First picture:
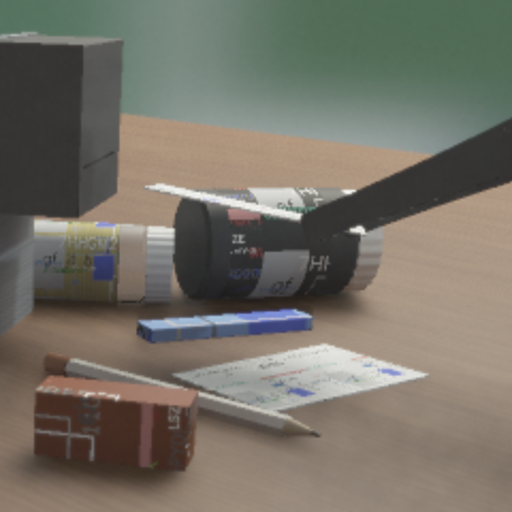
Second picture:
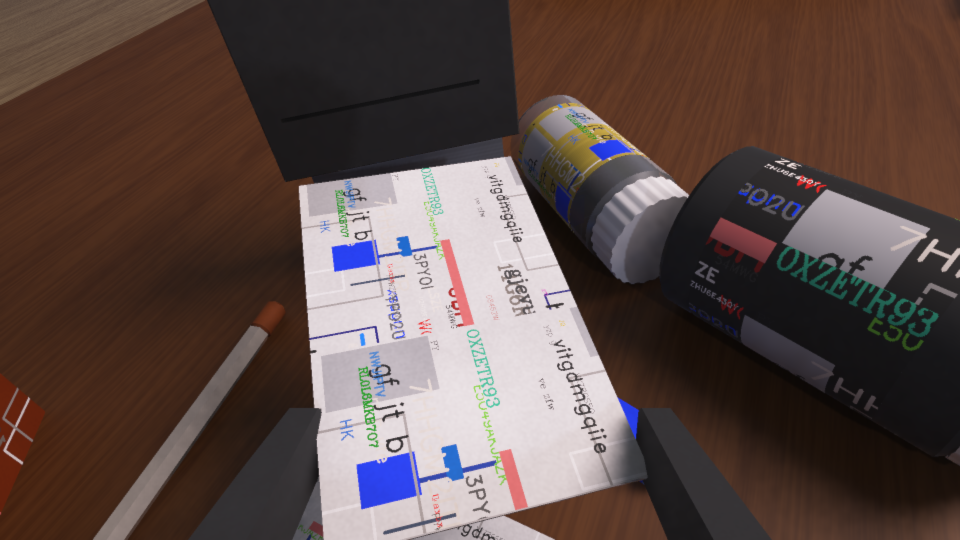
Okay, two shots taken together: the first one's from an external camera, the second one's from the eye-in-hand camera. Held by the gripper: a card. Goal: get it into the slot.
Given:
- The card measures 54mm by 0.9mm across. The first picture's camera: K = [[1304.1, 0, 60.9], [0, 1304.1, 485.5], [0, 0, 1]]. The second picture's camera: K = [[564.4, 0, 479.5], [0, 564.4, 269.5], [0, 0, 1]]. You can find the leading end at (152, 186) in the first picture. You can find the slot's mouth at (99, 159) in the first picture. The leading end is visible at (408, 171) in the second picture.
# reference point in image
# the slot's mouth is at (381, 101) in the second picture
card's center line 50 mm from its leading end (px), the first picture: (274, 212)
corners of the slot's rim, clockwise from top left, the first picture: (83, 166), (113, 151), (113, 154), (83, 169)
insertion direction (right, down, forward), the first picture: [-0.97, -0.12, 0.23]
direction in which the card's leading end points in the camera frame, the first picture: [-0.96, -0.24, 0.13]
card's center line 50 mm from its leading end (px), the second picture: (449, 332)
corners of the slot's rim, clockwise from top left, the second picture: (284, 118), (475, 80), (475, 84), (285, 122)
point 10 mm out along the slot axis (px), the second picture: (383, 118)
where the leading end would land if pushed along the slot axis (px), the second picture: (401, 130)
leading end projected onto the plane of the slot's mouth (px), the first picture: (100, 183)
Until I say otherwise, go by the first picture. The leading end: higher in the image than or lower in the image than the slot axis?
lower
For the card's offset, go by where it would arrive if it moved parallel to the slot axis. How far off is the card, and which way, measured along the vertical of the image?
9.2 mm toward the bottom
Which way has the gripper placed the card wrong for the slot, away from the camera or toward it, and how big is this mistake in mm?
Away from the camera, 4.6 mm.
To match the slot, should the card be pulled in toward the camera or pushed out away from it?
Pulled in
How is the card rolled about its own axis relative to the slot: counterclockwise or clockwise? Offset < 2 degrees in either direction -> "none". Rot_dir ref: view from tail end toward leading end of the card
clockwise
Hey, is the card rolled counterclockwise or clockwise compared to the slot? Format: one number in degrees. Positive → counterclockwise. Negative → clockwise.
-6.9
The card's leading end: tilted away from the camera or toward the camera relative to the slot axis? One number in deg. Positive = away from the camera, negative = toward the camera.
-3.7
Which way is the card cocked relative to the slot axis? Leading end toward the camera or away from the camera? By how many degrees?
toward, 3.7 degrees
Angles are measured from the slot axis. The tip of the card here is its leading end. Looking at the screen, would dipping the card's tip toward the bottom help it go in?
Yes
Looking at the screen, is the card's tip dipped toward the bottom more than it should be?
No
